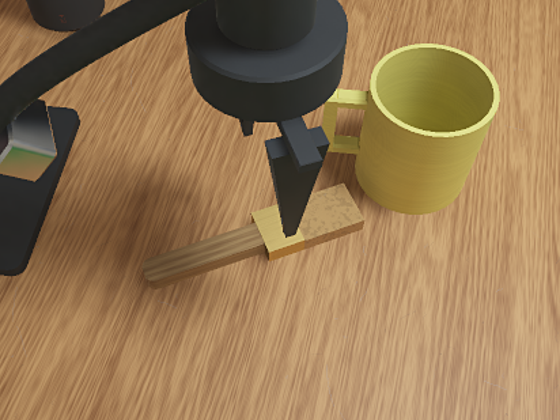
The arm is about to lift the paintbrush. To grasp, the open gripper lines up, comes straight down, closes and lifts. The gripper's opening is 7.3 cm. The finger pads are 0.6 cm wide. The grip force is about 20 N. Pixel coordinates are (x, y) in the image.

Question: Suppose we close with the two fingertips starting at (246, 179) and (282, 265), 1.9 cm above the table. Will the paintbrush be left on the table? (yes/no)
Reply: yes
